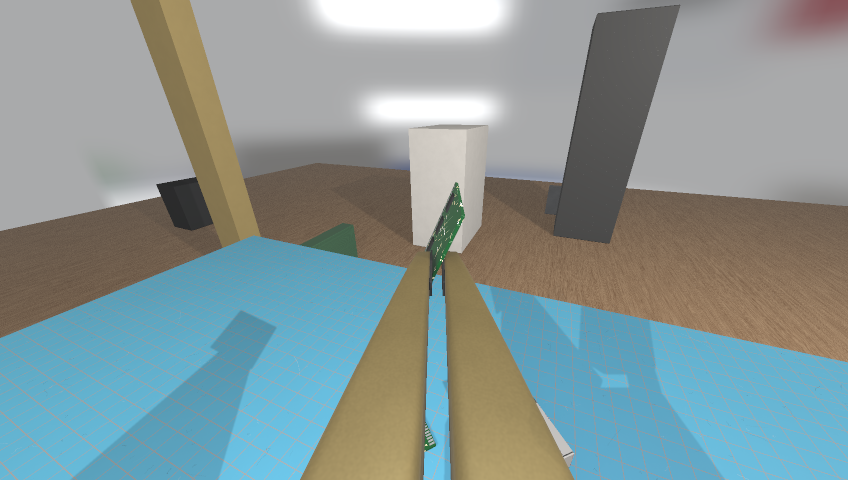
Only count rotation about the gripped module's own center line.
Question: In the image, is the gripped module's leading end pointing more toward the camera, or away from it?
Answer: away

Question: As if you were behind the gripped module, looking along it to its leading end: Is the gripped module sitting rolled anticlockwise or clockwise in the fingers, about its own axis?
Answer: clockwise

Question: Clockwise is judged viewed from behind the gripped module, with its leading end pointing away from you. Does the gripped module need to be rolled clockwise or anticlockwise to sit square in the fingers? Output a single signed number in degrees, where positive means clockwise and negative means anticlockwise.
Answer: -22

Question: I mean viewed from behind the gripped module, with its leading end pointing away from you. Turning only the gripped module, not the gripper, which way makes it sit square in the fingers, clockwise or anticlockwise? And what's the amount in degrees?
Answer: anticlockwise, 22 degrees
